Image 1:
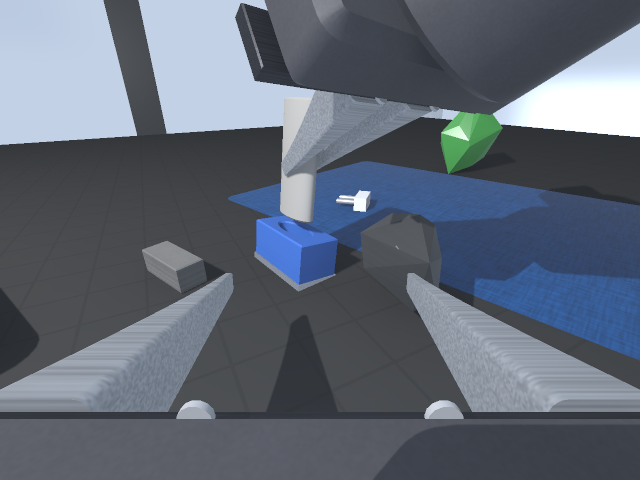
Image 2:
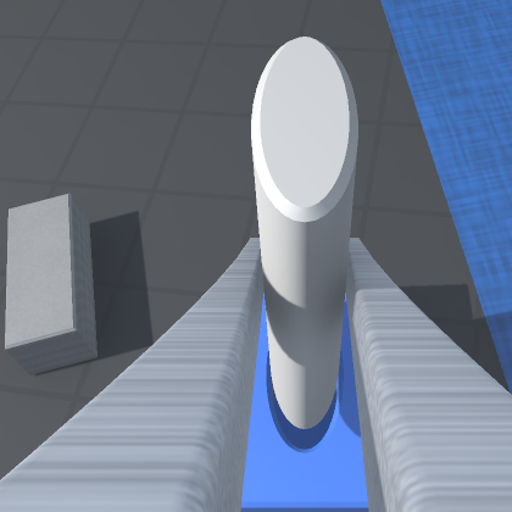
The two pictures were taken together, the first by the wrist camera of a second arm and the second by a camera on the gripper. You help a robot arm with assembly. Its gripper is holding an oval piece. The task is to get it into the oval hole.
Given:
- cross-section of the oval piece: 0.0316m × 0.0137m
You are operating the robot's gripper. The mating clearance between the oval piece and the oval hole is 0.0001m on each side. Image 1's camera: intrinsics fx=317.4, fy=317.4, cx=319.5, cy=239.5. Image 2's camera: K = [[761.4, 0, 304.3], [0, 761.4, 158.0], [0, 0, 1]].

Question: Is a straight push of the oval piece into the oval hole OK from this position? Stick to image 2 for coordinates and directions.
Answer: Yes. It's lined up and straight, so push it straight in.
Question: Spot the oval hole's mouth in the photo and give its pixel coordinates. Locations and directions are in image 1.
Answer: [295, 228]
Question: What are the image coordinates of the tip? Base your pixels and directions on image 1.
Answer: [295, 216]
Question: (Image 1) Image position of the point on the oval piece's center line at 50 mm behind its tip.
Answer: [300, 134]
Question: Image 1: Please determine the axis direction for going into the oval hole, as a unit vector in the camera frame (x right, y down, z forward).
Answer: [-0.08, 0.93, 0.36]
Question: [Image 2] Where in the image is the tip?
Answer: [304, 351]
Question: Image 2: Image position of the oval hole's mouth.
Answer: [304, 369]
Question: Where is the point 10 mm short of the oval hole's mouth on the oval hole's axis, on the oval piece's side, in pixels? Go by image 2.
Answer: [304, 348]
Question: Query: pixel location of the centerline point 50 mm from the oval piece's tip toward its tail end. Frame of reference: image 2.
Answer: [304, 204]
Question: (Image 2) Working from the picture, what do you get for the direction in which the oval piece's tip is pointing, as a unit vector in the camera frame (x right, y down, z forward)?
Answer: [0.00, 0.63, 0.78]
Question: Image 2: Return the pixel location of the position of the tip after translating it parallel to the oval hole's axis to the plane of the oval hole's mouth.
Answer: [304, 369]
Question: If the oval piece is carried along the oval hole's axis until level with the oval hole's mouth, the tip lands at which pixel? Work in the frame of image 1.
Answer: [295, 228]
